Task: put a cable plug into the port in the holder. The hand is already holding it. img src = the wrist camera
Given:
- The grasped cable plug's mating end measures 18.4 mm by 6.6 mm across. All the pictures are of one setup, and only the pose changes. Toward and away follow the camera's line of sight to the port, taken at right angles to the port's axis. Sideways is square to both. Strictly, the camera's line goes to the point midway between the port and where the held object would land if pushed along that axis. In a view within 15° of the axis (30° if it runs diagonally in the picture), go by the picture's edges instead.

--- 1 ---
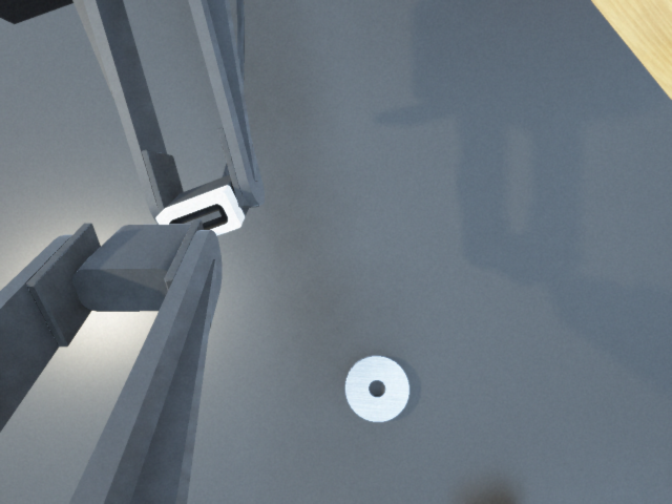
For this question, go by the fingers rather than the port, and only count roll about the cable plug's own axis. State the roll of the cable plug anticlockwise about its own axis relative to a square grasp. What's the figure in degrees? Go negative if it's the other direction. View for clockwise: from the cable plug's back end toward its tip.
0.0
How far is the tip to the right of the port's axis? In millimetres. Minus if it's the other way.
-5.5
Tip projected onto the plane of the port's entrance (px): [181, 222]

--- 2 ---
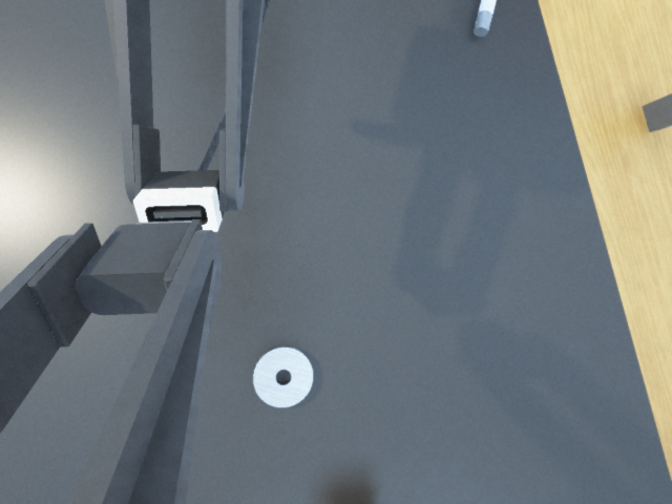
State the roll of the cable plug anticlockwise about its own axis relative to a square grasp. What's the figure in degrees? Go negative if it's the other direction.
0.0
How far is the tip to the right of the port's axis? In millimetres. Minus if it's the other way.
0.0
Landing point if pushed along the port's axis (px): [176, 215]

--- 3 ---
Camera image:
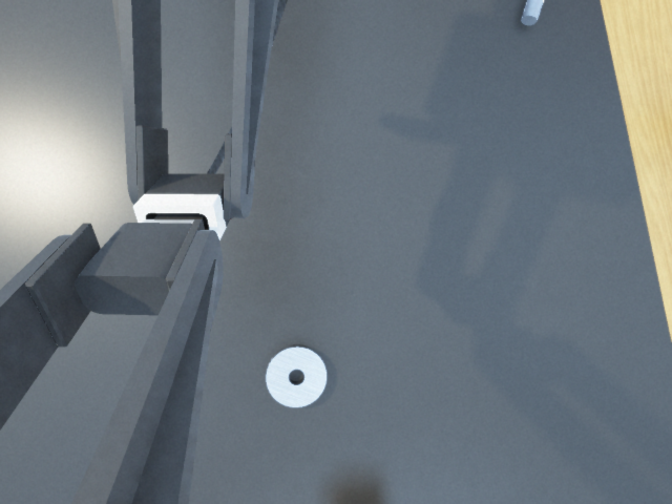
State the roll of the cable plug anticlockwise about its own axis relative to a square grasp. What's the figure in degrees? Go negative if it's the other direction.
0.1
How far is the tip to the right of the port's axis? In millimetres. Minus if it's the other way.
0.1
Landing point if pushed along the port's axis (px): [177, 224]

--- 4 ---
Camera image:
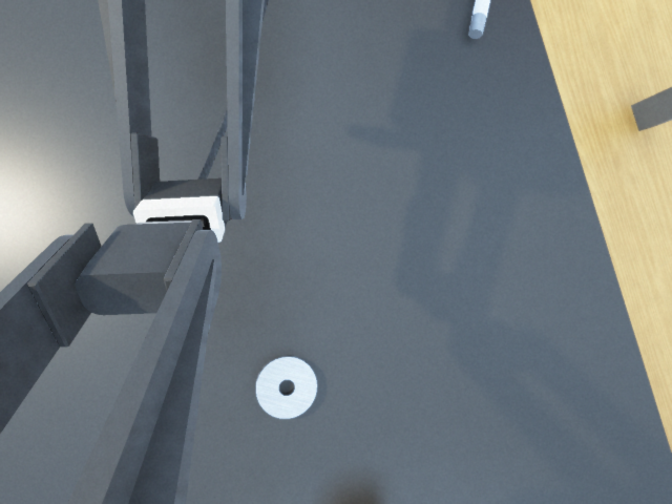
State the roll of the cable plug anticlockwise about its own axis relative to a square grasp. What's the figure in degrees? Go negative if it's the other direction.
0.0
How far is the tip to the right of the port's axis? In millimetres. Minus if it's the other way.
-2.1
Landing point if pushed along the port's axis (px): [171, 225]

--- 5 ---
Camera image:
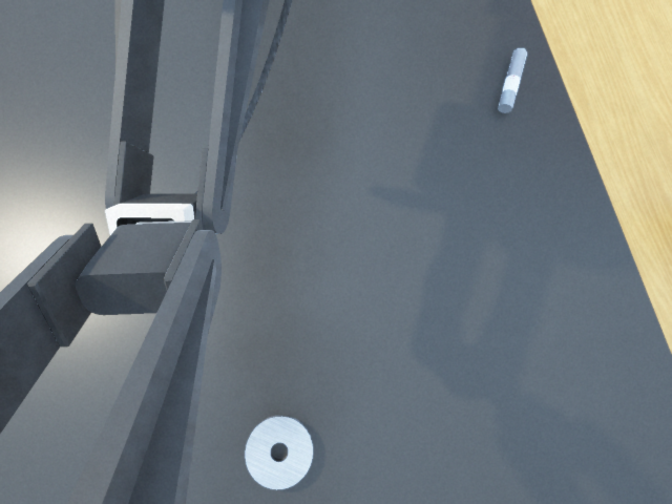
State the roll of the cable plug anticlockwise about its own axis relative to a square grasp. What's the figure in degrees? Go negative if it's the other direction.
0.0
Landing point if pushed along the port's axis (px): [171, 228]

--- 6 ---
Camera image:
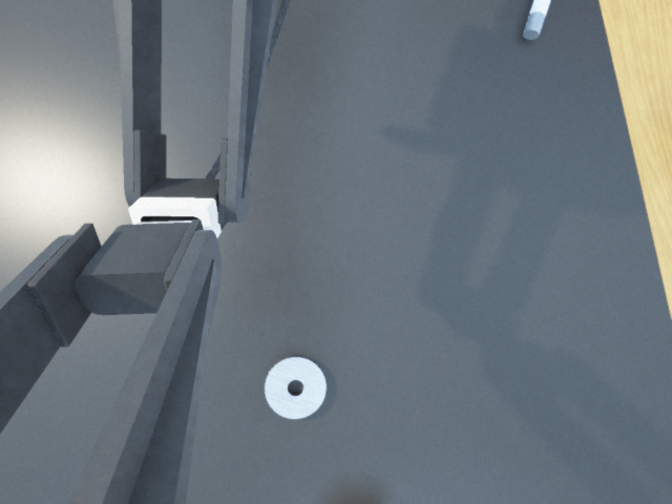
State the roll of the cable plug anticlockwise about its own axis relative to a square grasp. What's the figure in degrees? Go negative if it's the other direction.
0.0
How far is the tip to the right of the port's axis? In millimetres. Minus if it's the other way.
-0.2
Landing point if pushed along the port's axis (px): [172, 226]
